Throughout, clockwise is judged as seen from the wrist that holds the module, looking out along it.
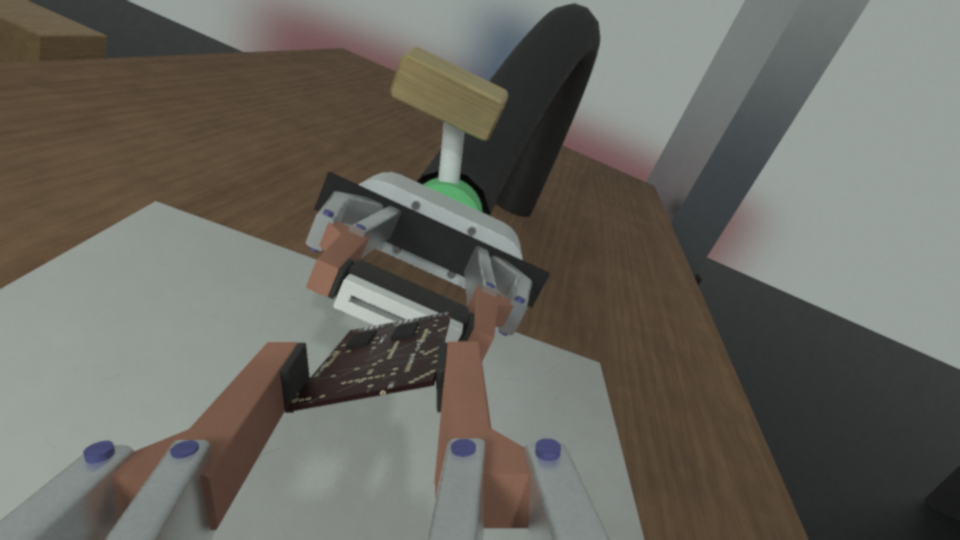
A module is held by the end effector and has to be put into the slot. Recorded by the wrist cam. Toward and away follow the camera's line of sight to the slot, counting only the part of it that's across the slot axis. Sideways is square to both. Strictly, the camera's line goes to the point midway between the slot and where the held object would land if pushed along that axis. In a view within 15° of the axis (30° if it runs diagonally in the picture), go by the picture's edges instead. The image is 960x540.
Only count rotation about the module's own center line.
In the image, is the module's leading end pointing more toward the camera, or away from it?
Away

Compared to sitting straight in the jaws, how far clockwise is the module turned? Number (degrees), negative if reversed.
-11
